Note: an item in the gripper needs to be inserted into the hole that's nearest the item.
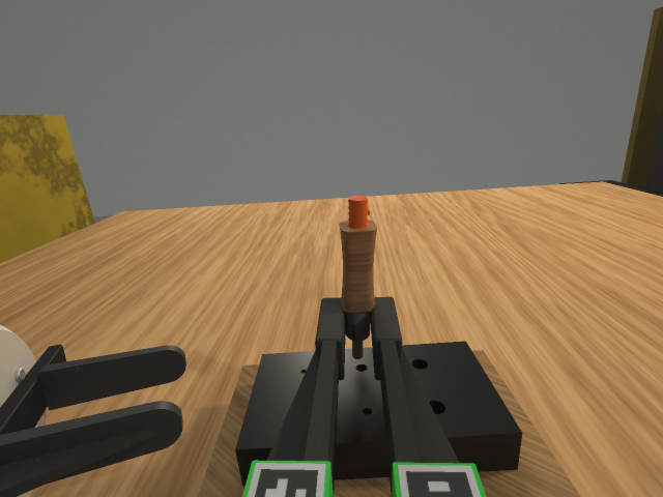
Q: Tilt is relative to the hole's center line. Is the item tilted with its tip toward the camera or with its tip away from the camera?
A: It's tilted 4.6° with its tip away from the camera.
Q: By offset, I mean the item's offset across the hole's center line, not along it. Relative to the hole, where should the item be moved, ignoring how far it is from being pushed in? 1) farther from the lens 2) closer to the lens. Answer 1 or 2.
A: 2
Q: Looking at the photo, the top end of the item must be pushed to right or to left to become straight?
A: left
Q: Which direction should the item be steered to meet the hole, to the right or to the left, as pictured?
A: It should be steered to the right.
